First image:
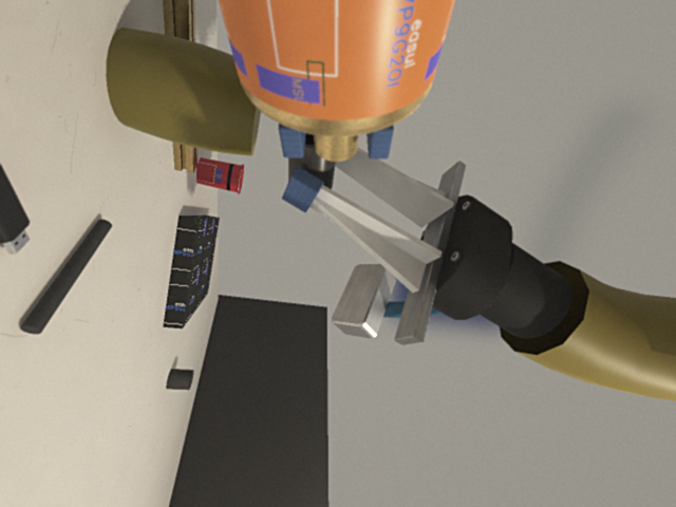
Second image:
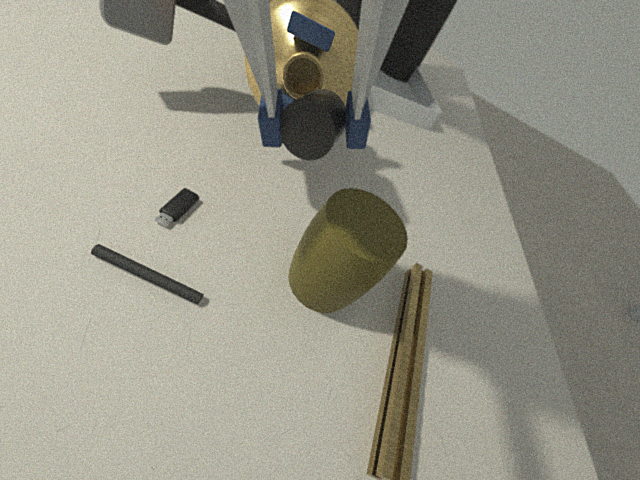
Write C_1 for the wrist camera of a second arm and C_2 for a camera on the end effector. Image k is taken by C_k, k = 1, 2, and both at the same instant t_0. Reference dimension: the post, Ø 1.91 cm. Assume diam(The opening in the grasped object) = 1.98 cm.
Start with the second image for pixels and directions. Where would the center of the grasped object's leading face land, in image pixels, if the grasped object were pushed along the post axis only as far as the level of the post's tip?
[322, 114]
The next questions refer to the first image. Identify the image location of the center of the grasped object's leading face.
[313, 136]
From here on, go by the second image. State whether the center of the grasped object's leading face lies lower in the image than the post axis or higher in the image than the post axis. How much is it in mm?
Lower, 15 mm
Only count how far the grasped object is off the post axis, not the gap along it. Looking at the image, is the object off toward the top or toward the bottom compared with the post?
It's off toward the bottom of the image.
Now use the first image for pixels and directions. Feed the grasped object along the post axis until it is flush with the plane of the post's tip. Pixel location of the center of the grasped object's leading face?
[312, 126]
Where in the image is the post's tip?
[336, 147]
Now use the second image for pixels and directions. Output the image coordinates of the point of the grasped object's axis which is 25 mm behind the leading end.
[306, 131]
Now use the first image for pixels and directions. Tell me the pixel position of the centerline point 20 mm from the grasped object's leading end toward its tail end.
[311, 173]
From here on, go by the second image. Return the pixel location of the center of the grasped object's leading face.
[322, 117]
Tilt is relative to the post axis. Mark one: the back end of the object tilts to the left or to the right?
left
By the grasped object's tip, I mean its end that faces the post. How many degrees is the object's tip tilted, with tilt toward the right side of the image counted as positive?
16°
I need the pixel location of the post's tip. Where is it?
[303, 78]
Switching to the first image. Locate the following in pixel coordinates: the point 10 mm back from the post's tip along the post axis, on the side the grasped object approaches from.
[336, 164]
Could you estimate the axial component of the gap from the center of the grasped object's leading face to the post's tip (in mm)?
6 mm
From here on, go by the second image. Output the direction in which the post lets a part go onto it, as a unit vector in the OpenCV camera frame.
[-0.02, -0.59, 0.81]
